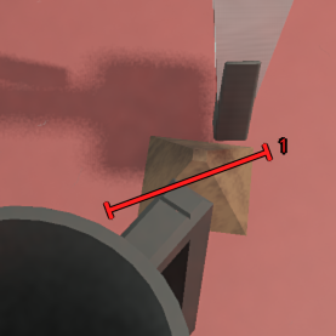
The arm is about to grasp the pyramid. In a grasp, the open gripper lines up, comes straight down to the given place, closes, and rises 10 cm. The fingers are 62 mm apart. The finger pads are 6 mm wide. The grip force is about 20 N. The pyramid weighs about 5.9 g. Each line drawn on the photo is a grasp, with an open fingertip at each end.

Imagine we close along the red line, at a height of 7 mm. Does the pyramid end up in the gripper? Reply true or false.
false
